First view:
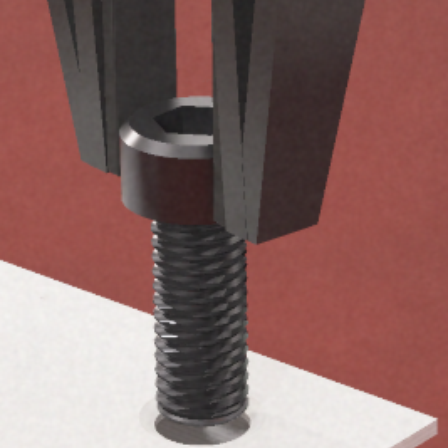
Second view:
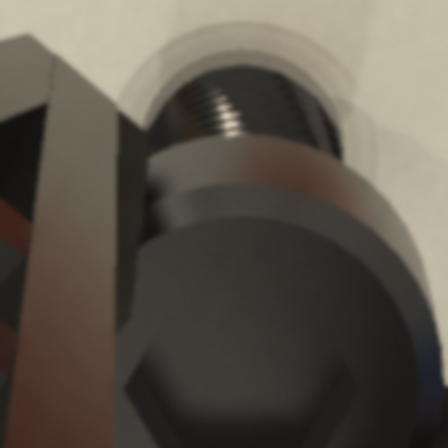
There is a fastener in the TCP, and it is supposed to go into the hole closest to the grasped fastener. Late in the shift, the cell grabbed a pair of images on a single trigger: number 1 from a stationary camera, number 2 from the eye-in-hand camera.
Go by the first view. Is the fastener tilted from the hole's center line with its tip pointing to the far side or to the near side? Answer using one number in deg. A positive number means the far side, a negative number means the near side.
0.1

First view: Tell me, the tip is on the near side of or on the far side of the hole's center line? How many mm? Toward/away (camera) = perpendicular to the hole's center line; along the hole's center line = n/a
0.0 mm
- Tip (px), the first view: [202, 406]
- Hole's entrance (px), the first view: [202, 415]
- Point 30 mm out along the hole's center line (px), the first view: [197, 149]
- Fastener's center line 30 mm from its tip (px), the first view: [197, 139]
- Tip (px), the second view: [242, 159]
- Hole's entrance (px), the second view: [241, 154]
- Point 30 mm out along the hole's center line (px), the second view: [242, 362]
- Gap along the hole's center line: 1.0 mm
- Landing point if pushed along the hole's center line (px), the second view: [241, 153]
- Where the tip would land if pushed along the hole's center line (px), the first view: [202, 415]
